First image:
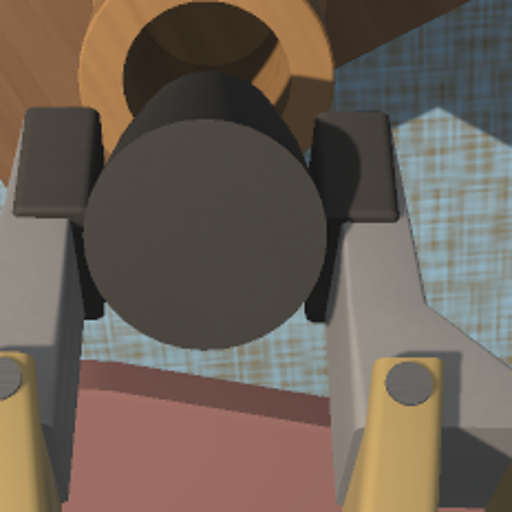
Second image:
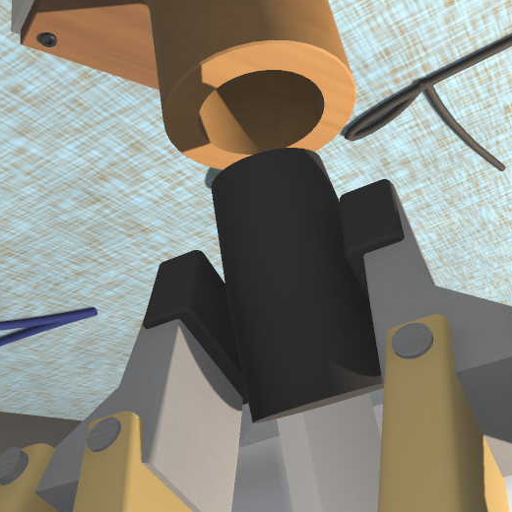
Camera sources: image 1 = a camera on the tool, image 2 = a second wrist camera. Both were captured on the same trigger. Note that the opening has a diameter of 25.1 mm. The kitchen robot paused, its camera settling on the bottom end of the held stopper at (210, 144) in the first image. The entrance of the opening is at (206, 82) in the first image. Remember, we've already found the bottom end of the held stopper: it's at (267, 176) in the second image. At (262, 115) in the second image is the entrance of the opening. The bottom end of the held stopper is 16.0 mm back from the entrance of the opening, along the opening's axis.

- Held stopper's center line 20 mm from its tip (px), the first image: (207, 184)
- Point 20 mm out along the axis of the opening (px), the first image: (204, 136)
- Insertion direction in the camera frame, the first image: [0.00, -0.46, 0.89]
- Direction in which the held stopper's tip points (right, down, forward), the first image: [0.00, -0.29, 0.96]
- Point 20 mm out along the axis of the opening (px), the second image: (281, 201)
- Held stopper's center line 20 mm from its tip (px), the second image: (296, 280)
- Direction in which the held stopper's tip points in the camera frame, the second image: [-0.26, -0.91, 0.31]
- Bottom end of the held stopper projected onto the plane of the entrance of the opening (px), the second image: (252, 108)
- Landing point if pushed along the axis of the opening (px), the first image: (210, 101)

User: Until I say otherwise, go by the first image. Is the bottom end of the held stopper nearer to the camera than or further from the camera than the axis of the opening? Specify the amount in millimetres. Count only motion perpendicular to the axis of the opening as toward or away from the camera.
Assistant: 3 mm further

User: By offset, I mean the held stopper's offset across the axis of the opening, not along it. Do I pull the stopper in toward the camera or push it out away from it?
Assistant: Pull it in toward the camera, 3 mm.

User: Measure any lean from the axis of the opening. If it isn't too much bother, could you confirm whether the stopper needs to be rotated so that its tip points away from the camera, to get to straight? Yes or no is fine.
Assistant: No

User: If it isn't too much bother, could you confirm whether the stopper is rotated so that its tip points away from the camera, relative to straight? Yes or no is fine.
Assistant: Yes

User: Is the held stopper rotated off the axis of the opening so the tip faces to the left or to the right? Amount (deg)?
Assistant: 0°
